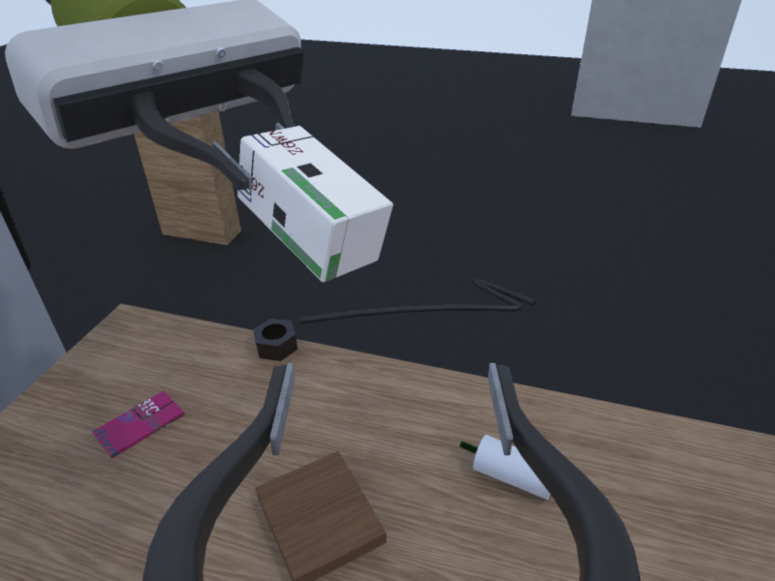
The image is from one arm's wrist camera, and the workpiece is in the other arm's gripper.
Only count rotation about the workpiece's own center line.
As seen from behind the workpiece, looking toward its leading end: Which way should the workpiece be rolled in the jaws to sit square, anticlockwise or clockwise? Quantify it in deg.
Clockwise, 5 degrees
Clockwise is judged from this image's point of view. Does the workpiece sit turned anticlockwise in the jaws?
No
